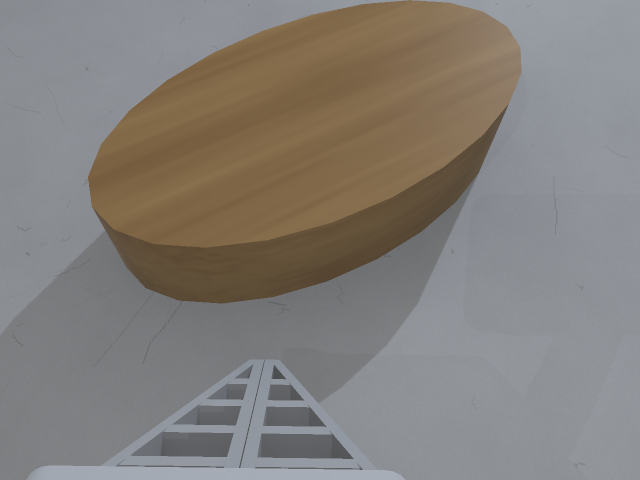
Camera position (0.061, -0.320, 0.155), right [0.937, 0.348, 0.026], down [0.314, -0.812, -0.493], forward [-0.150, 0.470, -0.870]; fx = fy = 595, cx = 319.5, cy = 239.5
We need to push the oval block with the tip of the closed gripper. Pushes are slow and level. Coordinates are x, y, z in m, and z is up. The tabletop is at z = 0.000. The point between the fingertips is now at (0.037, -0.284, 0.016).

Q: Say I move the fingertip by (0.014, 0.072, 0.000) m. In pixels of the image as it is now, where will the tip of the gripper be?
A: (404, 162)

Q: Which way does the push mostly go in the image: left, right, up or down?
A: up

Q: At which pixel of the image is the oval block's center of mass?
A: (320, 144)

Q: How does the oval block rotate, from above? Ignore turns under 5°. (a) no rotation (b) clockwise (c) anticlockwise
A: c

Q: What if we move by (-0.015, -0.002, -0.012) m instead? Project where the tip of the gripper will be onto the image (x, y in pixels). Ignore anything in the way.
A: (211, 373)
